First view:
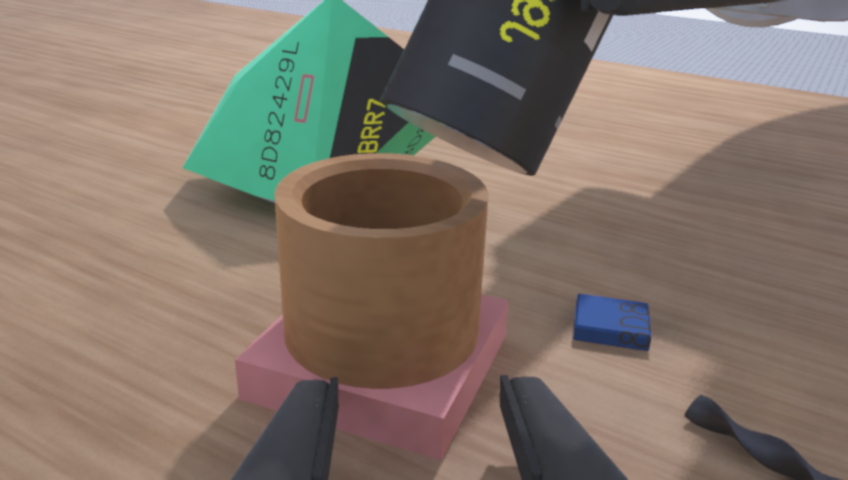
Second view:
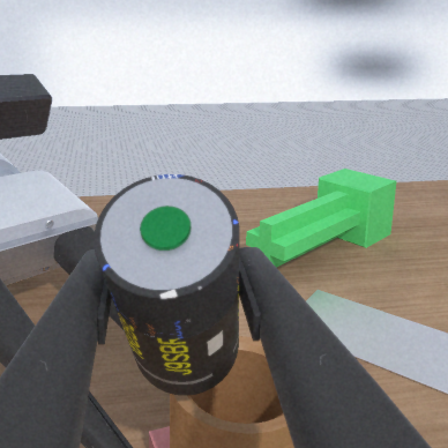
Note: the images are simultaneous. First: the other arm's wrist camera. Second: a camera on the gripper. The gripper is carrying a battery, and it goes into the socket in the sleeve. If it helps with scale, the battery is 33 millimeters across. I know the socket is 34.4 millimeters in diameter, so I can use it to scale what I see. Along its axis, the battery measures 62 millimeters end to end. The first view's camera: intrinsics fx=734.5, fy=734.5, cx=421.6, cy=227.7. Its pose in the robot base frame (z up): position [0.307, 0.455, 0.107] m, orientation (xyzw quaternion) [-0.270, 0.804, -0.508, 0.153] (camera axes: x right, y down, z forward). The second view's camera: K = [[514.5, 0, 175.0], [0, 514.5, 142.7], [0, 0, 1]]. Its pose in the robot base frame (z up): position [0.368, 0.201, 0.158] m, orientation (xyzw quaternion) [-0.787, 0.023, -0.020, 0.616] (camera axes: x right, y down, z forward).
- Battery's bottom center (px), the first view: [456, 140]
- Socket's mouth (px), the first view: [382, 190]
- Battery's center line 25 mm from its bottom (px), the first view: [513, 21]
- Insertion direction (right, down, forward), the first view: [-0.03, 0.90, 0.44]
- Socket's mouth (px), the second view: [239, 378]
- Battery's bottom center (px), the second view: [185, 339]
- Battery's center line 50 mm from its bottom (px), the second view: [170, 254]
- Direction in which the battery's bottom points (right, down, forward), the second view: [0.09, 0.68, 0.72]
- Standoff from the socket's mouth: 15.1 mm
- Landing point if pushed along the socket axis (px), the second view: [185, 381]
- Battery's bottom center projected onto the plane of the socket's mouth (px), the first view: [452, 211]
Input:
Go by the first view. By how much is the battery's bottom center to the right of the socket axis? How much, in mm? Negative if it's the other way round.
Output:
14.7
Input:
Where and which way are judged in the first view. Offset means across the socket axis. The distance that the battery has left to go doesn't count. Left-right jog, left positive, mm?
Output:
14.7 mm
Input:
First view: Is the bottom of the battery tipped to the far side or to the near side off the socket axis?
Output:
Near side
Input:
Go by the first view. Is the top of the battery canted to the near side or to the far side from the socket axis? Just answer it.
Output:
Far side
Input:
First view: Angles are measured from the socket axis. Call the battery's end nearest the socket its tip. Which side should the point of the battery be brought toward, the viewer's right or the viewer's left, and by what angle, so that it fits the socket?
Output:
The viewer's right, 24°
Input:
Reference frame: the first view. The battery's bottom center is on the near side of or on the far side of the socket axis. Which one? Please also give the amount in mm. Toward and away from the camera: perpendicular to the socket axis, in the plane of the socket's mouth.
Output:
Near side, 9.9 mm
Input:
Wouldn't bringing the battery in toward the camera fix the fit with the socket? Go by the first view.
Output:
No
